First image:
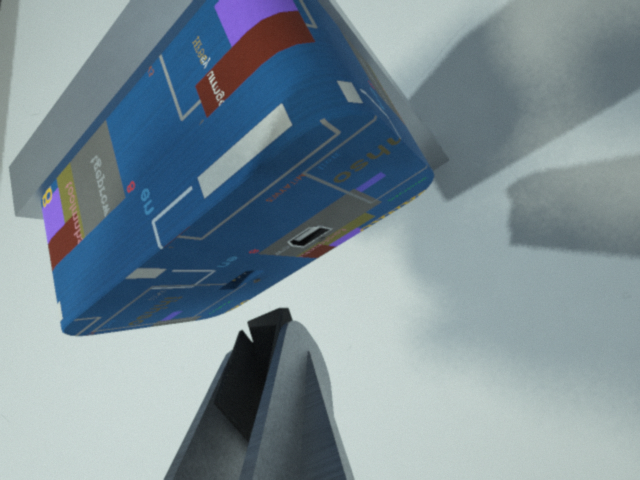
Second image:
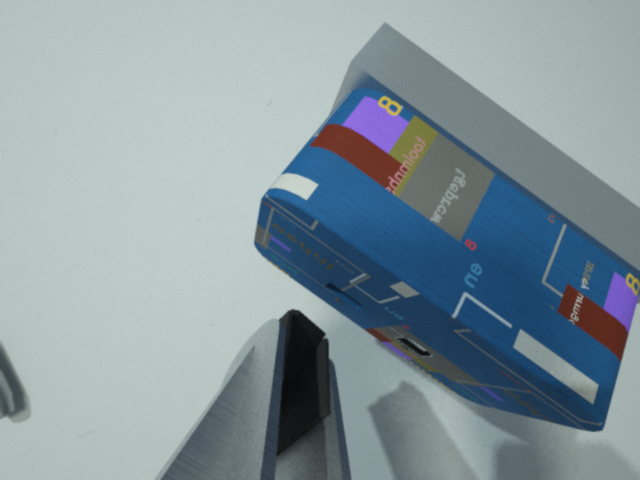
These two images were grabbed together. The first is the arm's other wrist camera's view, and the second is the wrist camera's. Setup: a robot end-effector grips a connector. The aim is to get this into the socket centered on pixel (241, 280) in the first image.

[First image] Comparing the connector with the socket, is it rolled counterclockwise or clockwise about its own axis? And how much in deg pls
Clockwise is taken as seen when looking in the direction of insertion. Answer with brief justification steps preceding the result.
Across its leading end, its midline runs from (251, 321) to (284, 306)
Matched to the socket, that would run from (254, 320) to (282, 307)
So it's rolled about 14° clockwise
=> Clockwise, 14°

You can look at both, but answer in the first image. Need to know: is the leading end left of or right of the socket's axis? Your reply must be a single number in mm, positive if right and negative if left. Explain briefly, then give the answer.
Leading end at (267, 314), socket at (241, 280)
Gap along the axis ≈ 9.1 mm
Pushed straight in, it lands at (257, 284)
Its miss has a component of 13.9 px right
Scale that way ≈ 3.71 px/mm
Offset = 13.9 / 3.71 = 3.7 mm
=> 3.7

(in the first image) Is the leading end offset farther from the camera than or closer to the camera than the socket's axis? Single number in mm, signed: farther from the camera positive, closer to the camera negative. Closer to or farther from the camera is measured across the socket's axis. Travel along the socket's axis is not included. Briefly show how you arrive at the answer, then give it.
The first image: leading end at (267, 314), socket at (241, 280)
The second image: leading end at (308, 320), socket at (344, 296)
Let g be the gap along the axis, d the offset away from the first image's camera, and s the offset to the right in the first image
s ≈ 3.7 mm
In the first image it looks 11.5 mm out along the axis: 0.96 g + 0.29 d - 0.01 s = 11.5
In the second image it looks -4.9 mm across the axis (right is positive): -0.76 d + 0.65 s = -4.9
Solving: g = 9.1 mm, d = 9.6 mm
=> 9.6

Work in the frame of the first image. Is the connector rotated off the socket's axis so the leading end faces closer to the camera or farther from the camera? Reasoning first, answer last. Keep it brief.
If it were straight, the connector would be seen about 79° from end-on
It's seen about 82° from end-on
Its back end leans 82 - 79 = 3° farther from the camera, so its leading end points closer to the camera
=> Closer
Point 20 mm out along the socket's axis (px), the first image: (266, 354)
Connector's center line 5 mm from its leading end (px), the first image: (273, 331)
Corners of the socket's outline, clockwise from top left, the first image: (217, 290), (246, 270), (264, 270), (235, 289)
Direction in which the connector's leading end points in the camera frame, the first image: [-0.35, -0.89, 0.29]
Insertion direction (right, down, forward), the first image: [-0.39, -0.86, 0.32]
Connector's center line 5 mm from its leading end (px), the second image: (298, 335)
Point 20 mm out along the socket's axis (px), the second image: (303, 363)
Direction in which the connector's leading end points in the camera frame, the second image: [0.58, -0.73, 0.36]
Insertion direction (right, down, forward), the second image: [0.54, -0.76, 0.36]
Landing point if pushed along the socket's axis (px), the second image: (326, 294)
